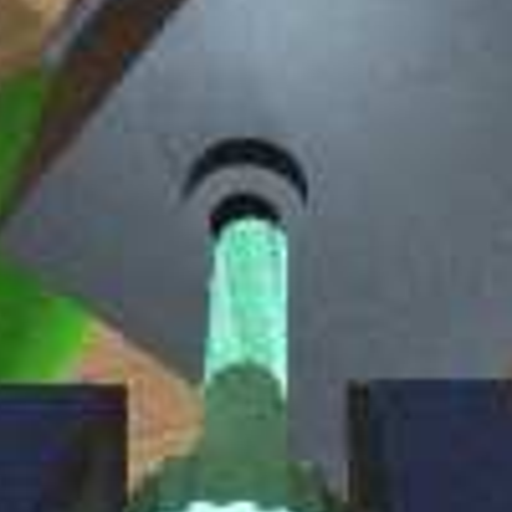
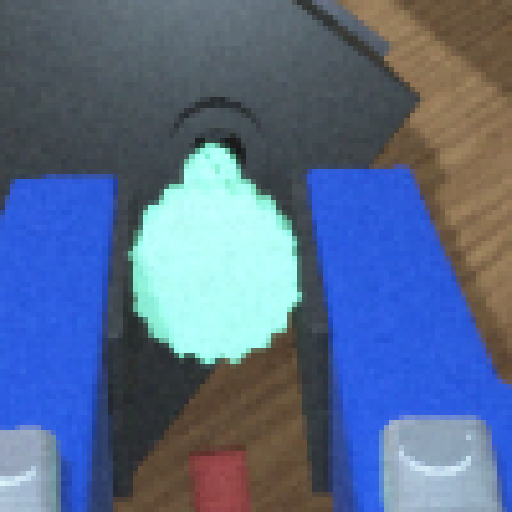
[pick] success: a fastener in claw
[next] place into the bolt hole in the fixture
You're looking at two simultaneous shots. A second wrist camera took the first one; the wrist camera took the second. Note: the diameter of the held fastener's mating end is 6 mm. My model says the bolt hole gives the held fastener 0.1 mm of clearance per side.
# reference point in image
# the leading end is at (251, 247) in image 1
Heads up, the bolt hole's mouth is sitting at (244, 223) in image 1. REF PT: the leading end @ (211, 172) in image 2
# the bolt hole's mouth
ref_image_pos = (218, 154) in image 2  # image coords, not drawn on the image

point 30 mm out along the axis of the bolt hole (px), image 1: (231, 421)
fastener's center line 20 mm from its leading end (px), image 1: (244, 379)
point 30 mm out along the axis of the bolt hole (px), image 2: (221, 212)
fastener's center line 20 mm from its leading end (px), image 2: (212, 212)
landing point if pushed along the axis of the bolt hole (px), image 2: (211, 162)
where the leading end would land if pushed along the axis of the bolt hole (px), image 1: (253, 215)
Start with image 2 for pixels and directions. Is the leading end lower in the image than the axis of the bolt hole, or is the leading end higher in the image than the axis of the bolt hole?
lower
